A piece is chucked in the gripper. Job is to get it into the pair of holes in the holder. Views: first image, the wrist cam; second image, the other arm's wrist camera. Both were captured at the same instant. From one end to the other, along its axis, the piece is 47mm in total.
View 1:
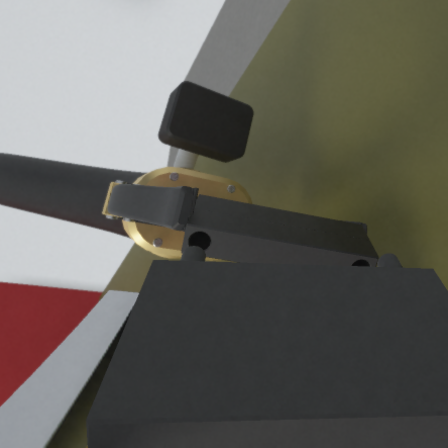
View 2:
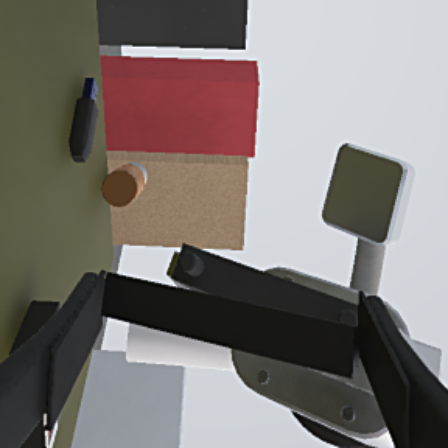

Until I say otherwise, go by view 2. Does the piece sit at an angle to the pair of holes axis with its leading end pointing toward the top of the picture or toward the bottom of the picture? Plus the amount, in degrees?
4° up

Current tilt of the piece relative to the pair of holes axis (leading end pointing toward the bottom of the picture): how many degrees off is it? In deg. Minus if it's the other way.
-4

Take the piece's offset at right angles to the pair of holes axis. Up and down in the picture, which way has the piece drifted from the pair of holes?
Up

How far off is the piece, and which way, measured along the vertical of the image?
8.5 mm toward the top

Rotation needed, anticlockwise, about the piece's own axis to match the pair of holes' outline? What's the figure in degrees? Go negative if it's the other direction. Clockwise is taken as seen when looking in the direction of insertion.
-8

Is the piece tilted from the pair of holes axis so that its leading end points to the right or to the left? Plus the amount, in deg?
2° right

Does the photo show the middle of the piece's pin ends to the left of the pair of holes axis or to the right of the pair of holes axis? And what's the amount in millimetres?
1.7 mm right

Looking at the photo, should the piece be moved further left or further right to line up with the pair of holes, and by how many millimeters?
Further left, 1.7 mm
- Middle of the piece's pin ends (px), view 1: (294, 258)
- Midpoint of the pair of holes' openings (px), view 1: (283, 255)
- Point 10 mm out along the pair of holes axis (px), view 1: (284, 274)
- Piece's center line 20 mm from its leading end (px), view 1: (301, 314)
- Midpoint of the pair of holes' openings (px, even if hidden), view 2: (243, 322)
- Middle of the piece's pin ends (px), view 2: (262, 288)
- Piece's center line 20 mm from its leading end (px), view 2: (273, 298)
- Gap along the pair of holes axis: 17.1 mm
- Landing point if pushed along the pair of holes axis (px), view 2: (248, 283)
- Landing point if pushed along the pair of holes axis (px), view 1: (290, 228)
